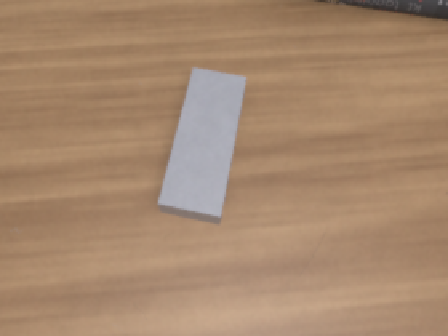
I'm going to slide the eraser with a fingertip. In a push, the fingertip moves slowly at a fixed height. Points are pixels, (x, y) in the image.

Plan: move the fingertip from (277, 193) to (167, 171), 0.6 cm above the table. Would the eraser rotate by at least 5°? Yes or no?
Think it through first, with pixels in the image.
In the image, it goes mostly left.
The center of mass is at (205, 141).
The push's line passes below the center of mass.
Pushing left, below the center of mass, turns it clockwise.
Answer: Yes
